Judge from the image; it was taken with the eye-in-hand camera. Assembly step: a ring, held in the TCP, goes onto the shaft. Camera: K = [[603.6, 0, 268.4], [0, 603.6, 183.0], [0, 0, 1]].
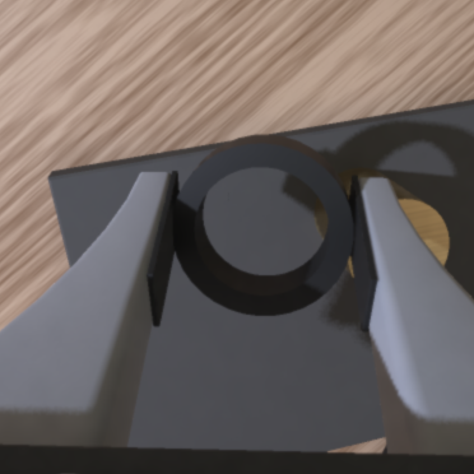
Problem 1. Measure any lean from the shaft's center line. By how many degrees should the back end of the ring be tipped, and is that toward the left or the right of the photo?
14°, toward the right.
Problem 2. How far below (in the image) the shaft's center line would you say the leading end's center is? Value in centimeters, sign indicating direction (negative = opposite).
-1.19
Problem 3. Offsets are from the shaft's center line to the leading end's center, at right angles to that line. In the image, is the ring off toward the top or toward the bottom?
Top
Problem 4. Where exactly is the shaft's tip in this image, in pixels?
x=399, y=250
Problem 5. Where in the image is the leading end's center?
x=265, y=217
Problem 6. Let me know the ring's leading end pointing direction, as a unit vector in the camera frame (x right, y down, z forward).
[0.07, -0.26, 0.96]
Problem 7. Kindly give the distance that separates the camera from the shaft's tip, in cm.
13.1 cm
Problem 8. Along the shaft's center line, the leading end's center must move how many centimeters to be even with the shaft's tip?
0.84 cm
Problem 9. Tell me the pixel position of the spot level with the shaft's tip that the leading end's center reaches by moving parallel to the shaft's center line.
x=257, y=204
